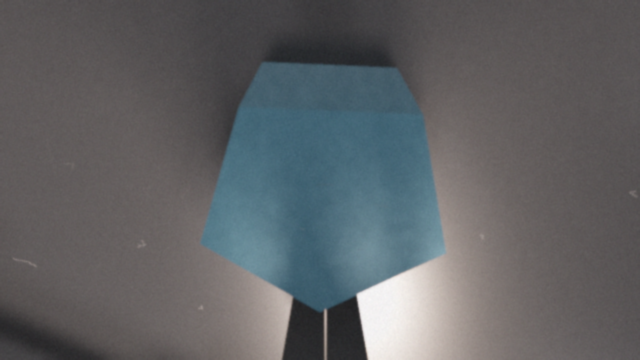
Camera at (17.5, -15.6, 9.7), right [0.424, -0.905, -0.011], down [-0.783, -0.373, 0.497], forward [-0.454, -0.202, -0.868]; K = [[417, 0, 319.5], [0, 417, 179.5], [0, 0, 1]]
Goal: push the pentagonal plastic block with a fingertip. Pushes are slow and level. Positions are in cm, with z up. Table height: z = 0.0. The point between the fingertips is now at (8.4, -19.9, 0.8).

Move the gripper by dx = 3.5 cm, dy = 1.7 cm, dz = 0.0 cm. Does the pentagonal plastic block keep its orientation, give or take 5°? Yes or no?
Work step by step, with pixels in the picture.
The push goes from (325, 321) to (322, 215).
In the picture, it goes mostly up.
The center of mass is at (325, 177). Projected to the push's height, it's at (325, 163).
The push's line passes through the center of mass.
Pushing up, through the center of mass, slides it with almost no turn.
Answer: Yes
